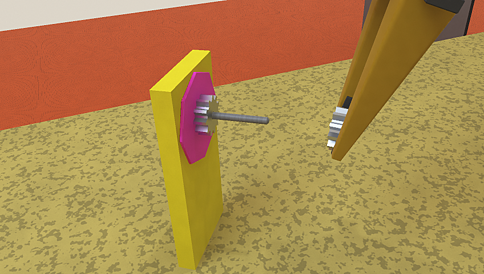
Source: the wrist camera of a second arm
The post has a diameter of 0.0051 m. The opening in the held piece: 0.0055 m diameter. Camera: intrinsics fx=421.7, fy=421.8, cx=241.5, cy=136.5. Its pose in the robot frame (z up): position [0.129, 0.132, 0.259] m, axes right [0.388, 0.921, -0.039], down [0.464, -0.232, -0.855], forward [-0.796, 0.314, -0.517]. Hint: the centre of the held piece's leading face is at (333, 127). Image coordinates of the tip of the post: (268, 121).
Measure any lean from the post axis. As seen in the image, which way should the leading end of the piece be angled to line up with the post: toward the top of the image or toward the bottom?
bottom
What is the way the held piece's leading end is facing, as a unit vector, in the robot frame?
[-0.75, -0.66, 0.02]
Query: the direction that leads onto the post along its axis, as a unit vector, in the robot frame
[-0.62, -0.78, 0.00]
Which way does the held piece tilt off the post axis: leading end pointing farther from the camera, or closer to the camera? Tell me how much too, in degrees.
farther, 8 degrees
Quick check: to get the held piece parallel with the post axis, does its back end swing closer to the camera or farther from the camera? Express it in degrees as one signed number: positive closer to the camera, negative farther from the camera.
-8
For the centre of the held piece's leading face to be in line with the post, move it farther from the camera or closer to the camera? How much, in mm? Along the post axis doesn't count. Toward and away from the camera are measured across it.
Hard to tell from this view: probably between 2 mm closer and 13 mm farther. A closer look or another angle would help.
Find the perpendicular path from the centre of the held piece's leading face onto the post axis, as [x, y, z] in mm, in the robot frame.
[-0.5, 0.4, 0.0]
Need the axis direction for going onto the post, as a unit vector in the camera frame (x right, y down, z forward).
[-0.96, -0.11, 0.25]
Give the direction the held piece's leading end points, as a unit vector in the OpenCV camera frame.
[-0.90, -0.21, 0.38]
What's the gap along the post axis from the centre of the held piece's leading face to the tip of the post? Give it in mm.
43 mm
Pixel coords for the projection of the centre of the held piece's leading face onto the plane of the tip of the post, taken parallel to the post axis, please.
(268, 121)
